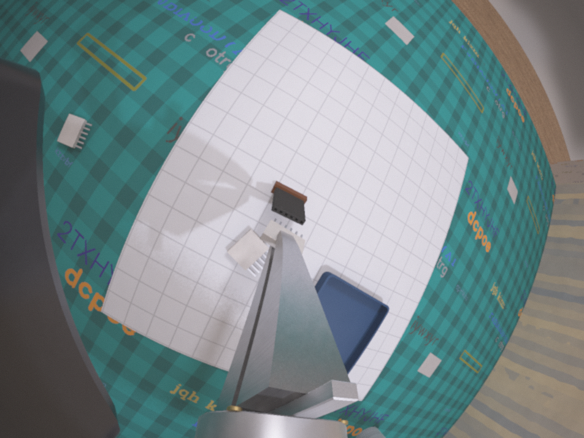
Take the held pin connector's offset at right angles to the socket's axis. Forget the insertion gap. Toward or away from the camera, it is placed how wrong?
Too far away from the camera
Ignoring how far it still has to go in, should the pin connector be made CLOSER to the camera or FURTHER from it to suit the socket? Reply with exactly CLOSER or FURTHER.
CLOSER
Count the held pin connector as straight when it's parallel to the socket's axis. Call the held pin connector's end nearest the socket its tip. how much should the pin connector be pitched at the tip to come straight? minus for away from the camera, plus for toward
+10°
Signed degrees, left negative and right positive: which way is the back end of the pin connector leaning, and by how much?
-8°
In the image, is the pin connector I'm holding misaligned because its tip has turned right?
Yes
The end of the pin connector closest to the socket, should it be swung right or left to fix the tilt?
It should be swung left.
